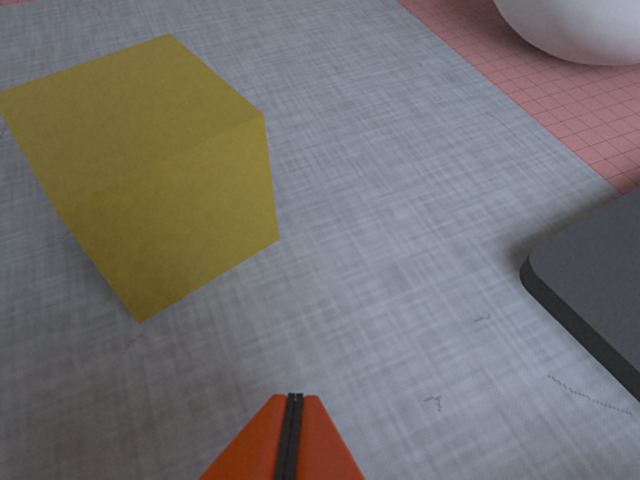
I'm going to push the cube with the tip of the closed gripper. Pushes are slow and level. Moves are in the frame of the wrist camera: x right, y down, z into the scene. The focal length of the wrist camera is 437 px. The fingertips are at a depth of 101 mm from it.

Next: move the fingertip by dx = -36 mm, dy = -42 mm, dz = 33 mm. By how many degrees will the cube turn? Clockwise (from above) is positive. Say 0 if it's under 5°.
0

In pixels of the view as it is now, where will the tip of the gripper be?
(183, 232)

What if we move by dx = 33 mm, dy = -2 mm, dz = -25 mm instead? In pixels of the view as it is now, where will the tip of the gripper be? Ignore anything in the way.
(475, 459)

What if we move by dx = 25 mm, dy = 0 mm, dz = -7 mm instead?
(411, 426)

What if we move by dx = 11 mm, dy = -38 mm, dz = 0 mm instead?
(342, 250)
